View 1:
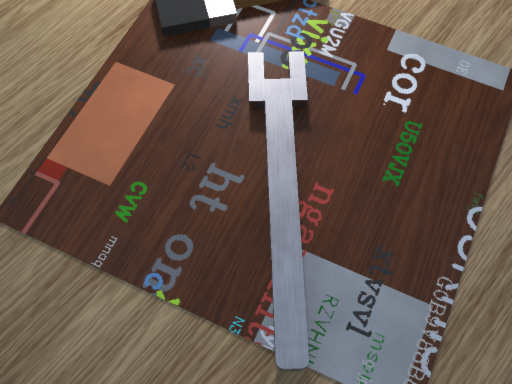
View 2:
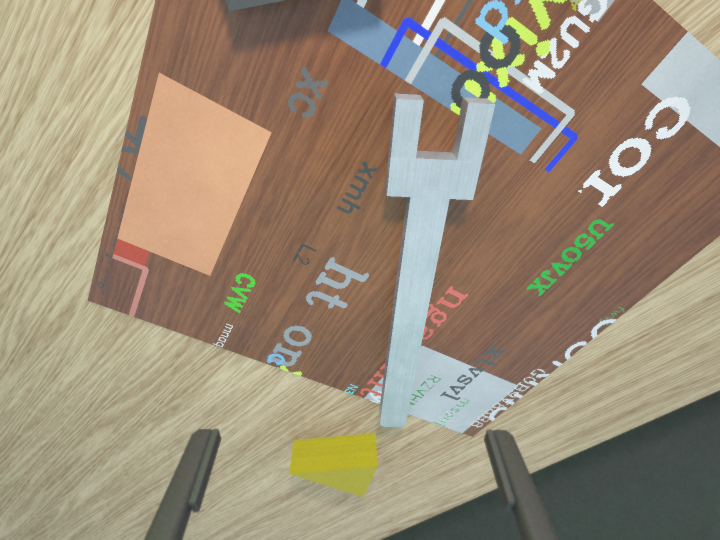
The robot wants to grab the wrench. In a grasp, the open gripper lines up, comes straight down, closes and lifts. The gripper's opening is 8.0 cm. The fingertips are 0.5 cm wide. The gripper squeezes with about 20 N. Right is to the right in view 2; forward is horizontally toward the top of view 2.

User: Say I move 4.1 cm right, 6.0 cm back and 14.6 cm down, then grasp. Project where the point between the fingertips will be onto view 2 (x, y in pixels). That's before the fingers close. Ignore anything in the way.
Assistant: (414, 292)

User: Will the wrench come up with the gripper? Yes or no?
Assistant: Yes

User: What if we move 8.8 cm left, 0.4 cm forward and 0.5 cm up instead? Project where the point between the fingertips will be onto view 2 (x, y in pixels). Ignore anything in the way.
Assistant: (42, 443)

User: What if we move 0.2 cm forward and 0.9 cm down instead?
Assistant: (353, 404)

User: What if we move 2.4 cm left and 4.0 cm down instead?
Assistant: (291, 340)

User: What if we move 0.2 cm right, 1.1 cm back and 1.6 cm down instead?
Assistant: (358, 410)

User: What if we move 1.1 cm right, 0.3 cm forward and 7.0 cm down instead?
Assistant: (379, 286)

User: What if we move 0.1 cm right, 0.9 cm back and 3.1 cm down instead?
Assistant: (356, 374)

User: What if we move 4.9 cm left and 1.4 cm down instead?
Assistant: (206, 395)

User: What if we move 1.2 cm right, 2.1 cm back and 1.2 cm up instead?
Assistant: (391, 507)
